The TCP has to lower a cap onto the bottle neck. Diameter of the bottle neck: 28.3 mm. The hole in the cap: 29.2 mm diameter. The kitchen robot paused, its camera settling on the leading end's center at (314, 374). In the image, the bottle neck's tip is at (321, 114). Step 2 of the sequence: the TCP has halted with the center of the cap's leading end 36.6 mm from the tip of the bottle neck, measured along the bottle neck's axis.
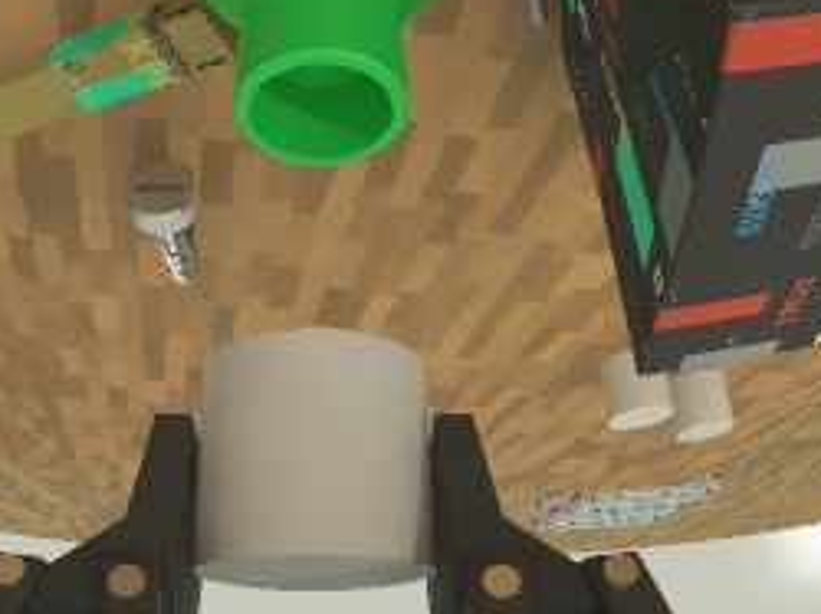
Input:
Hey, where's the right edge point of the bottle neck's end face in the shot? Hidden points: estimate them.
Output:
(405, 114)
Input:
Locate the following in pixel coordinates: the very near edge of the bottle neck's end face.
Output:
(321, 54)
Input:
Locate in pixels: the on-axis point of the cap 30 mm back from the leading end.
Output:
(314, 565)
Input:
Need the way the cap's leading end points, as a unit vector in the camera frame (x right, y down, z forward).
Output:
[0.00, -0.80, 0.60]
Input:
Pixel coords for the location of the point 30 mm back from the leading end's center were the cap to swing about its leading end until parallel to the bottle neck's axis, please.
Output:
(314, 565)
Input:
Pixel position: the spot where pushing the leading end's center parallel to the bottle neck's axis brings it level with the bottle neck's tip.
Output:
(314, 182)
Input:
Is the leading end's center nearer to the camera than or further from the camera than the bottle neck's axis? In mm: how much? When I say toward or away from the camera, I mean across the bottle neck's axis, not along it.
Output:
further, 18.6 mm
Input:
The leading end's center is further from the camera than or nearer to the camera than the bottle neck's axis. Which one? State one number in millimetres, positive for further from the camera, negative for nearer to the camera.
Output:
18.6
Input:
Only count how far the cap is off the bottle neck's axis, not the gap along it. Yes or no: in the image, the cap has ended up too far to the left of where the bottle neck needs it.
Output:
Yes
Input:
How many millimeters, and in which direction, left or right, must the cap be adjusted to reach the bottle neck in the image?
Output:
1.2 mm, right
